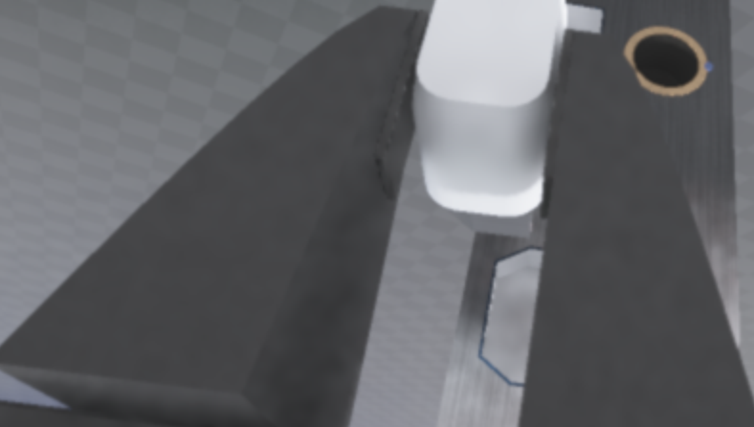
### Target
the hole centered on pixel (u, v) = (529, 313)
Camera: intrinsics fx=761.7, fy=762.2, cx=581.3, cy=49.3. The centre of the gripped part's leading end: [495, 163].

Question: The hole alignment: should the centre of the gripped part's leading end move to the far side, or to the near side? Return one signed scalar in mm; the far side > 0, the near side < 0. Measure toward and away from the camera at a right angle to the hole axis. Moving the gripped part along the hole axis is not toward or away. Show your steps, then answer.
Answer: Leading end at [495, 163], hole at [529, 313]
Gap along the axis ≈ 30.6 mm
Pushed straight in, it lands at [488, 242]
Its miss has a component of 64.3 px to the far side
Scale that way ≈ 5.33 px/mm
Offset = 64.3 / 5.33 = 12.1 mm
So: -12.1

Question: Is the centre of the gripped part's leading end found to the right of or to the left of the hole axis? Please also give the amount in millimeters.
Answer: left, 9.4 mm
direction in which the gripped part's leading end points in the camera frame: [-0.08, 0.61, 0.79]
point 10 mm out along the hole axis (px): [534, 293]
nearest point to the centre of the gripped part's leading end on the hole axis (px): [545, 244]
